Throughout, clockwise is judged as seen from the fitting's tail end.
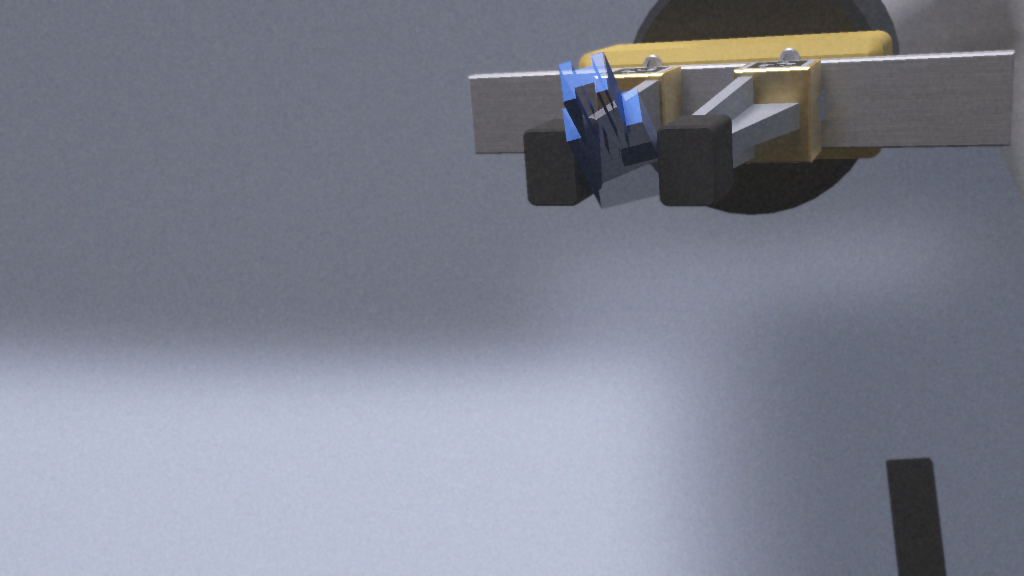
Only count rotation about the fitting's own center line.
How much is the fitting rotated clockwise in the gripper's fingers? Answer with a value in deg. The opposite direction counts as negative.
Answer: 16.4

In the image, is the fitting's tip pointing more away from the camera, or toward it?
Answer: Toward
